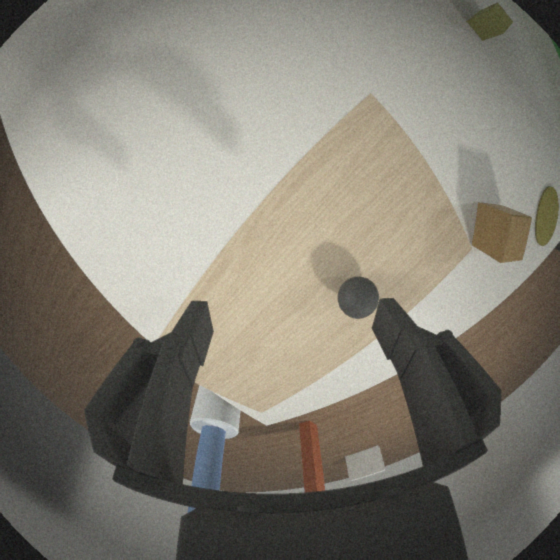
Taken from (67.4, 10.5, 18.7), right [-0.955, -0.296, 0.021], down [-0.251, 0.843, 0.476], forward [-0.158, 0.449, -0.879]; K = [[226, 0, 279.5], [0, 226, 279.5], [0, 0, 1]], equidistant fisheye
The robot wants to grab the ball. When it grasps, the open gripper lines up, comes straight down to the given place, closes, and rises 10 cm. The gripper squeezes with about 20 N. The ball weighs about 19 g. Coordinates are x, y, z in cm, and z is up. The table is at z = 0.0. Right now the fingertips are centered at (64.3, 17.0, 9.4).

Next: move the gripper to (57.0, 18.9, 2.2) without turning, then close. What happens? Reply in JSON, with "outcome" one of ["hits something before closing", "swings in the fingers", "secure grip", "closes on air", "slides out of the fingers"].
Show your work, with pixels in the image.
Open fingertips: (309, 301) and (397, 298)
Their height above the table: 2.2 cm
Way in: clear.
The fingers overlap it by 1.8 cm from their tips.
Width at the pads: 3.8 cm
Once gripped, the pads press on it about 10° from head-on.
Weight: about 19 g
Center of mass: (358, 297), 0.1 cm horizontally from the middle of where it's gripped
The pads can hold that.
Answer: {"outcome": "secure grip"}
